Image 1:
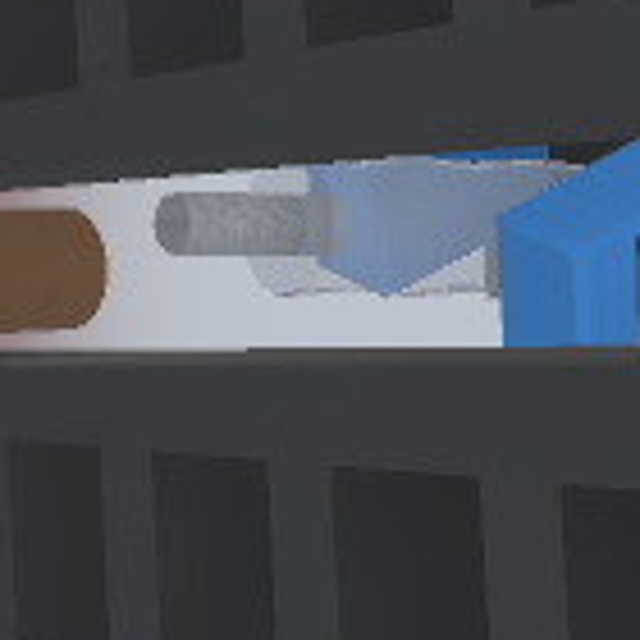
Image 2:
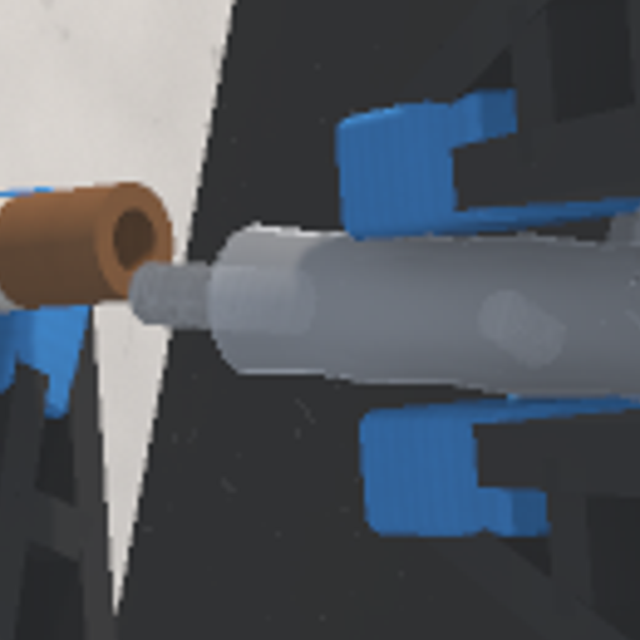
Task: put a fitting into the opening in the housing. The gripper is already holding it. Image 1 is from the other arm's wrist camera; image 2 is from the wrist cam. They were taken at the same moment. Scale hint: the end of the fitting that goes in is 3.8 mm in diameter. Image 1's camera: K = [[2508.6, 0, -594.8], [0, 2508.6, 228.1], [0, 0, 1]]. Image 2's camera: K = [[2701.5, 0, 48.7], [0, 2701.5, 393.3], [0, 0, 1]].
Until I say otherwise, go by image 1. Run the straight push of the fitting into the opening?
Not yet. Tilt the fitting's back end 3 deg toward the top of the picture and 6 deg away from the viewer, pivoting on its leading end. Move the fitting 2 mm toward the bottom of the picture and 5 mm away from the viewer. Then slide it straight in.
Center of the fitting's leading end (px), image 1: (172, 223)
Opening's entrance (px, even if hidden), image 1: (66, 268)
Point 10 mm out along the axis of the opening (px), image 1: (195, 262)
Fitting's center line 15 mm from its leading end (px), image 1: (378, 226)
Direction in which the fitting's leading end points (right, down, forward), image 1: [-0.95, -0.01, -0.32]
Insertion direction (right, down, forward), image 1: [-0.91, 0.03, -0.41]
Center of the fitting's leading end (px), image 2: (148, 293)
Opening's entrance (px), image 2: (135, 241)
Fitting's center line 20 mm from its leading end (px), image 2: (423, 309)
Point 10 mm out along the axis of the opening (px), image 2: (261, 228)
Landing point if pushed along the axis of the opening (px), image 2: (96, 297)
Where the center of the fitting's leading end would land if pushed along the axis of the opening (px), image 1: (116, 225)

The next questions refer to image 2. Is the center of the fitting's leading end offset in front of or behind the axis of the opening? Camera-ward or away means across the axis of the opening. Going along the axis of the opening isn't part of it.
In front

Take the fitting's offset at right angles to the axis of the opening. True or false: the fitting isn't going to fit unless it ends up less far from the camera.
False
